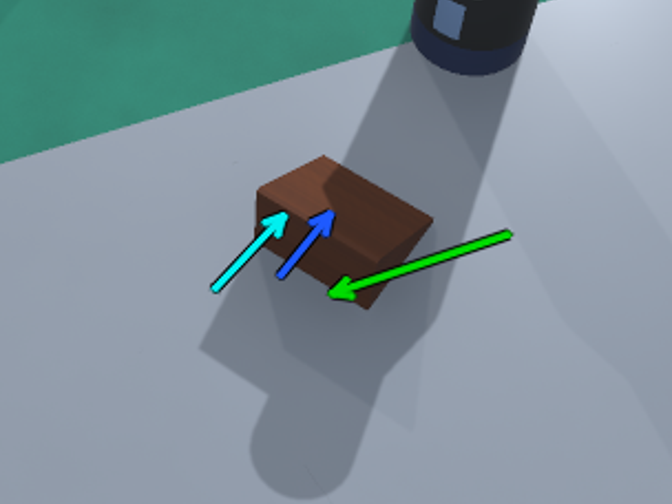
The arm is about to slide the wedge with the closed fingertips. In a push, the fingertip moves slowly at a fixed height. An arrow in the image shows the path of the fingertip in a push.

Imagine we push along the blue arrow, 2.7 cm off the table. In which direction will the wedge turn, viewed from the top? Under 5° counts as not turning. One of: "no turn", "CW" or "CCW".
no turn
